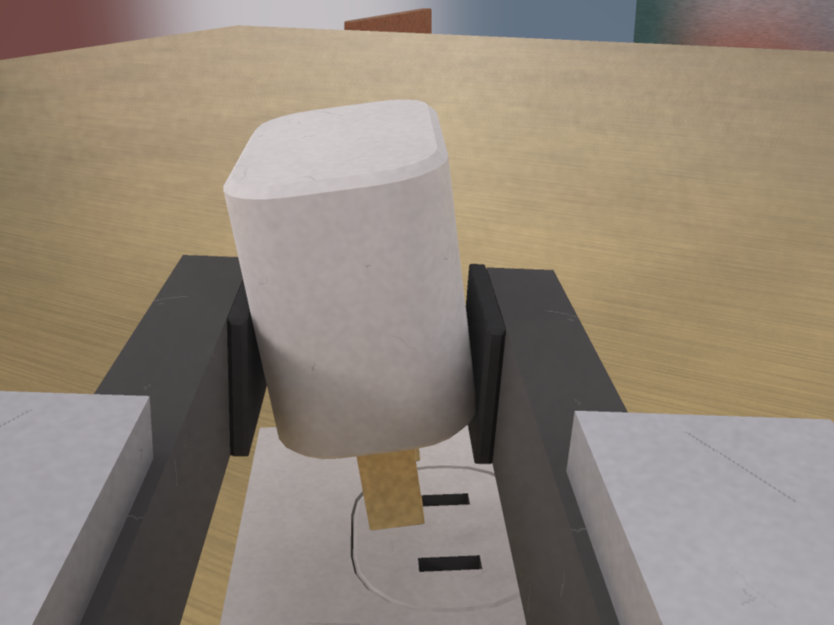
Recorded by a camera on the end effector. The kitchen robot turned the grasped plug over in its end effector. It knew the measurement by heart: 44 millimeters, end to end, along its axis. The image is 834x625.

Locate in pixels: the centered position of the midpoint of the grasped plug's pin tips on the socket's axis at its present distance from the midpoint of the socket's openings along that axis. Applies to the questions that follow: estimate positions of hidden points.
[445, 491]

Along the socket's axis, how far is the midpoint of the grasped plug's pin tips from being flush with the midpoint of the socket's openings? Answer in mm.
6 mm

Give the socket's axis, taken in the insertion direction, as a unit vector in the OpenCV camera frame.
[0.02, 0.92, 0.39]

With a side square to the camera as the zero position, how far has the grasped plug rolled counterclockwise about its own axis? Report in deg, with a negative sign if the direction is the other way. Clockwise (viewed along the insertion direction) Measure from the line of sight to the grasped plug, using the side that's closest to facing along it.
-5

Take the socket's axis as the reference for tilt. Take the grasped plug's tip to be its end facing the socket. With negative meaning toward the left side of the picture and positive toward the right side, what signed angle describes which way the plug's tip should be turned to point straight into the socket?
-6°

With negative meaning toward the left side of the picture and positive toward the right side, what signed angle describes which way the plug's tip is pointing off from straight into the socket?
+6°

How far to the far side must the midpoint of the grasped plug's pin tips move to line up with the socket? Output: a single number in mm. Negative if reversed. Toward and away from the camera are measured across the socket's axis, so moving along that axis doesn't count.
0

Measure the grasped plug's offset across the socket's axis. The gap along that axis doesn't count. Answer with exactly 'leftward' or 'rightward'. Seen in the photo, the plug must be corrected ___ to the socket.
rightward

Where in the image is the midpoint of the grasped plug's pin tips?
[396, 492]

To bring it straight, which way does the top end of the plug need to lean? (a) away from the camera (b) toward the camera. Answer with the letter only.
a

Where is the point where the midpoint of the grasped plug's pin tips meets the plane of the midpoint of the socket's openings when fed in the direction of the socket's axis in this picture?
[397, 531]

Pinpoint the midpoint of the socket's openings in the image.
[445, 530]

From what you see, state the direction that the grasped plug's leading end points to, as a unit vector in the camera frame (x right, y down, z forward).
[0.13, 0.90, 0.41]

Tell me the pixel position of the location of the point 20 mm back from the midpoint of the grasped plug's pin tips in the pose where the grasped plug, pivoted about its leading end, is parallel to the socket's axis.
[392, 342]

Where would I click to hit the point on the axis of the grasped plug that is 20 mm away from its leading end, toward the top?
[372, 345]
